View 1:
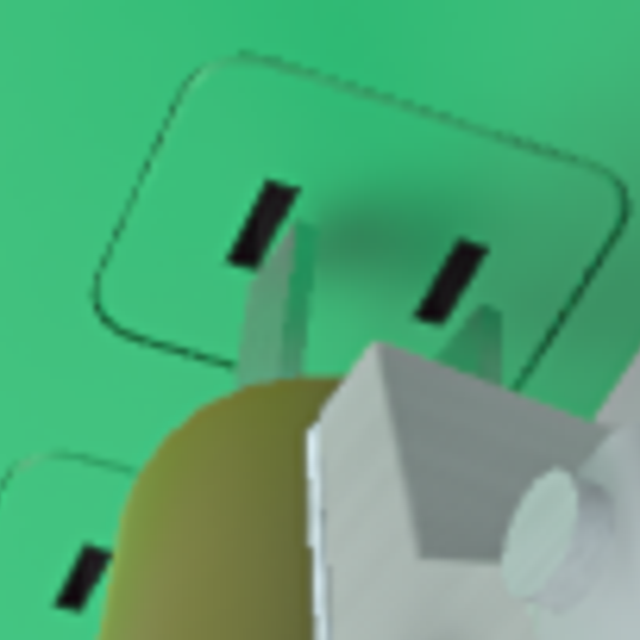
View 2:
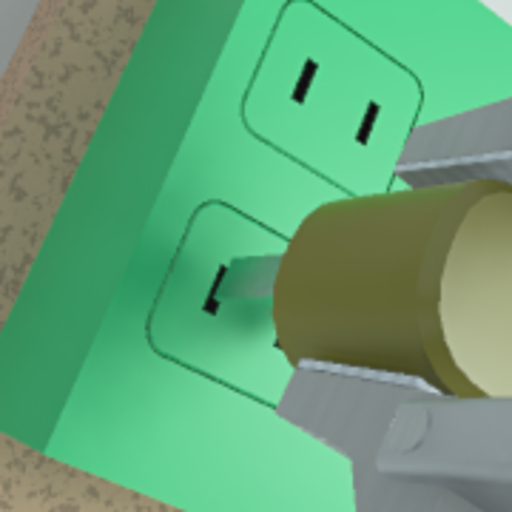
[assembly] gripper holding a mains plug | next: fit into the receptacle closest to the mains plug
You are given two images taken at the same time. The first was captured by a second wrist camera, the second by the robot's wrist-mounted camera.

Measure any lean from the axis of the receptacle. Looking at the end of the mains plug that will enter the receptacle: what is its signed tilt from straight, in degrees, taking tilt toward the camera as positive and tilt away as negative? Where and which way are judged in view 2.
6°
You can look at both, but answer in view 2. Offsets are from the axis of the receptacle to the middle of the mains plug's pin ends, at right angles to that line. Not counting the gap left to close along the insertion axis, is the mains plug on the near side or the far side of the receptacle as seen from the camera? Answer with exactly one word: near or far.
near
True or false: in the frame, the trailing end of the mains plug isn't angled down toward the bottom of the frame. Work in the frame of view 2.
True
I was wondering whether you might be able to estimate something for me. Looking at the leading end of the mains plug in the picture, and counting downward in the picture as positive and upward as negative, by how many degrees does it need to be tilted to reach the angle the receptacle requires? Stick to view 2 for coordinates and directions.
-3°
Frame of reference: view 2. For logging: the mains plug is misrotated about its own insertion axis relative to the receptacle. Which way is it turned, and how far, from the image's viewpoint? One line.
clockwise 6 degrees
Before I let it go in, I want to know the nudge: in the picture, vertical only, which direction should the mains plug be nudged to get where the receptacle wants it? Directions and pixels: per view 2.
Down
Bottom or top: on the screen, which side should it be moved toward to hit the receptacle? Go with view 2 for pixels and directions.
bottom
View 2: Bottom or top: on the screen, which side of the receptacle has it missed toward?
top
